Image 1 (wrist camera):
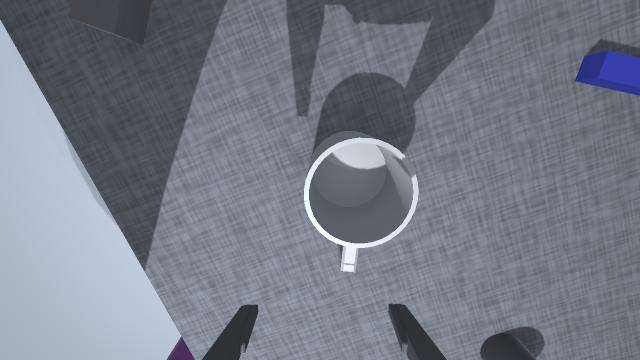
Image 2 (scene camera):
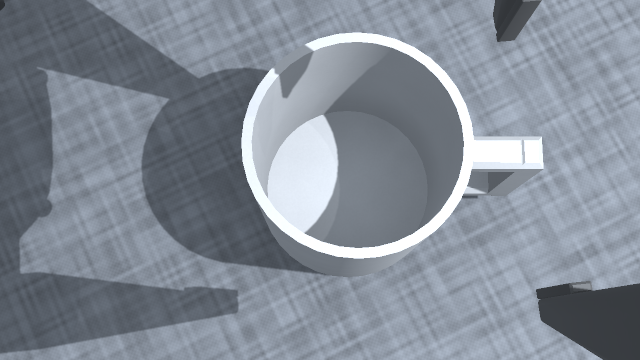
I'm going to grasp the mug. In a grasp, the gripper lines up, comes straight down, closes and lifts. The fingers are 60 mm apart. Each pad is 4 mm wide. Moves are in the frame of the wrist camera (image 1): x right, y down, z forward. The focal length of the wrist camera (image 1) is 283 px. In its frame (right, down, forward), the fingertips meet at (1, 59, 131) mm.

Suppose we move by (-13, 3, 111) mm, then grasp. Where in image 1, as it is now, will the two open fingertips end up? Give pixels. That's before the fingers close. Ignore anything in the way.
(272, 252) and (342, 252)

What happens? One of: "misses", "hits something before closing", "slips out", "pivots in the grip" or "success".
hits something before closing

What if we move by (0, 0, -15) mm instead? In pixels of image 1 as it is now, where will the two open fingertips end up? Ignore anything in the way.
(250, 324) and (397, 324)

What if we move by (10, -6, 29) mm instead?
(287, 274) and (393, 274)

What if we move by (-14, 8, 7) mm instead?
(233, 317) and (356, 316)

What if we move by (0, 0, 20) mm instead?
(266, 290) and (378, 290)

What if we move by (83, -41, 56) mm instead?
(402, 208) and (493, 207)

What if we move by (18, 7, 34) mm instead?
(302, 293) and (404, 292)

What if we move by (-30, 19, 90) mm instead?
(244, 280) and (321, 279)
